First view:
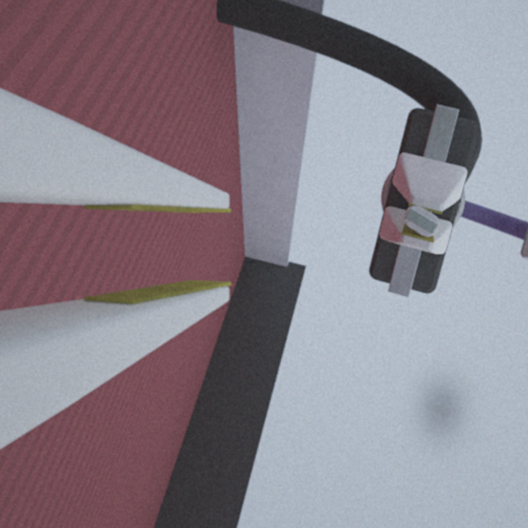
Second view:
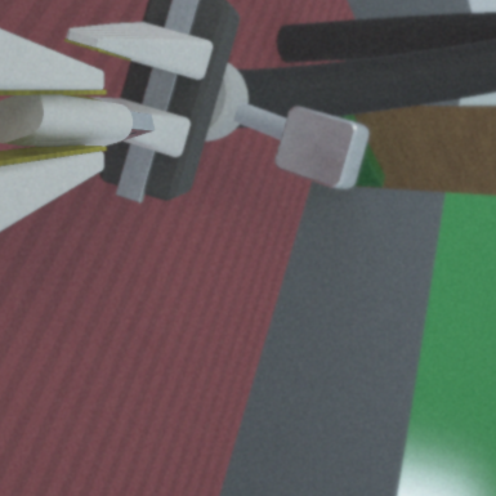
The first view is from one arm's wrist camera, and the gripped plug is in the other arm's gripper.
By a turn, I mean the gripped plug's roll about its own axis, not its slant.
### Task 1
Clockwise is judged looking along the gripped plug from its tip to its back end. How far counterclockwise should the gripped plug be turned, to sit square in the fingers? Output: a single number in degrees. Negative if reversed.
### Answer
17

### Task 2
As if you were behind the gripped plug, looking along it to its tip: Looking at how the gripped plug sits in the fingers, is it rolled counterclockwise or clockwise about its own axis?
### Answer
counterclockwise

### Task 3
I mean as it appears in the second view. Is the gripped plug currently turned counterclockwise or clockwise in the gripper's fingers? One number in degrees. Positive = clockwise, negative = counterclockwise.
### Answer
-17
